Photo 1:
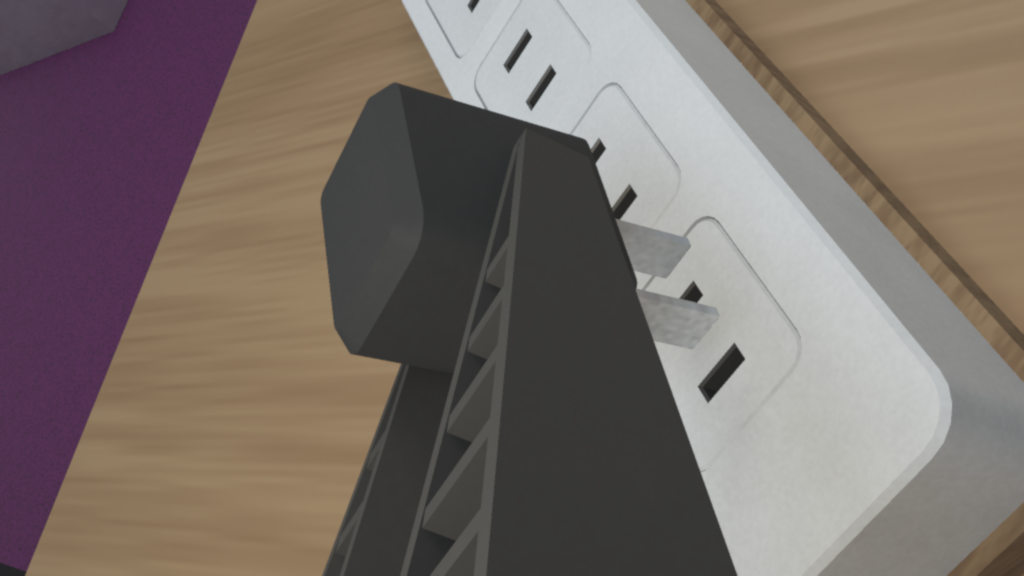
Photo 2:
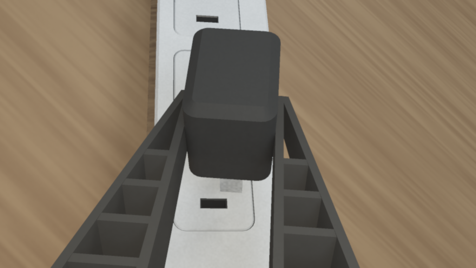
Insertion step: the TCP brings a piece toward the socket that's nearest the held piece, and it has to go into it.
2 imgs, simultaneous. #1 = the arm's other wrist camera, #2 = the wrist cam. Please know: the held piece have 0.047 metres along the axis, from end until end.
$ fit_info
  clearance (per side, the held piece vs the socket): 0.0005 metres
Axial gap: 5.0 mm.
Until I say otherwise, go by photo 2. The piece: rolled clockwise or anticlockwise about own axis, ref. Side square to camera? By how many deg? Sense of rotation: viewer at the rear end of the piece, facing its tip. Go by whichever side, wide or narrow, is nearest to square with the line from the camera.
clockwise, 4°

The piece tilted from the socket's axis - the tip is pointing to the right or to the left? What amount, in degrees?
right, 8°

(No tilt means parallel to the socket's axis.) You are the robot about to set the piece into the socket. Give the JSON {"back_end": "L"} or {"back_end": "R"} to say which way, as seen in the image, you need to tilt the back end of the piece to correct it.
{"back_end": "R"}

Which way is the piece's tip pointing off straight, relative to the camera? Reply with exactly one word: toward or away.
toward

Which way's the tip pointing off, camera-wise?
Toward the camera.

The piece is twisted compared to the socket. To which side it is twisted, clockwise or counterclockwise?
Clockwise

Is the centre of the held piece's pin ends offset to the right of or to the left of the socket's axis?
right

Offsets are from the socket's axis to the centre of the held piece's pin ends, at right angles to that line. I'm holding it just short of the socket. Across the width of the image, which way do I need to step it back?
To the left.

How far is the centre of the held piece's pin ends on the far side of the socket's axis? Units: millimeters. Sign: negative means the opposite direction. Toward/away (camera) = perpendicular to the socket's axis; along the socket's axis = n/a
3.0

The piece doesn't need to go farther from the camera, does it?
No, it doesn't.
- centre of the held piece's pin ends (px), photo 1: (692, 293)
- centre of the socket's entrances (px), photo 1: (700, 340)
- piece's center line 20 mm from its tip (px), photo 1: (559, 260)
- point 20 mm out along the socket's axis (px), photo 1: (585, 304)
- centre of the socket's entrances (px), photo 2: (213, 183)
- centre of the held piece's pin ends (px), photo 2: (232, 171)
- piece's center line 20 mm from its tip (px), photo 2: (233, 132)
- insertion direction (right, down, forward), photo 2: [-0.15, 0.51, 0.85]
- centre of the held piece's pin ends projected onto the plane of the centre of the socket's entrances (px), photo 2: (230, 179)
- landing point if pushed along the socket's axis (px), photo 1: (719, 302)
